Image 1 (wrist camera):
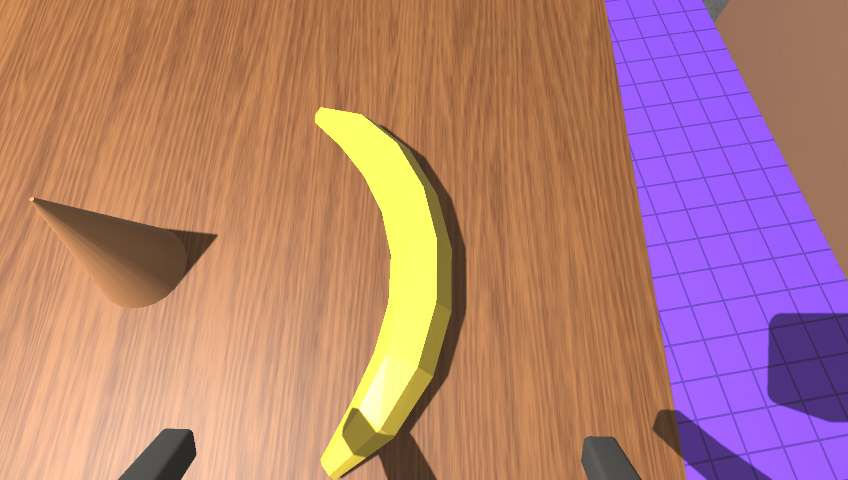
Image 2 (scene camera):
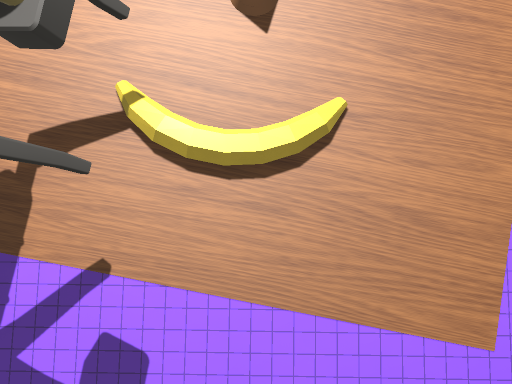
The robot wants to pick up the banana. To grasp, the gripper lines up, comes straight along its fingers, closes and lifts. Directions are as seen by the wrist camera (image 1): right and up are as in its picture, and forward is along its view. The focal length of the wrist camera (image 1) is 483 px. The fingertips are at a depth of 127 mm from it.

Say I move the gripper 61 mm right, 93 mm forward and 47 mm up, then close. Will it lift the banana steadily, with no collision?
No

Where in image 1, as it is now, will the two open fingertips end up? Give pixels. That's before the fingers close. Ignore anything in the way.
[424, 255] and [648, 258]

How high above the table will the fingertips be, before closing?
11 mm
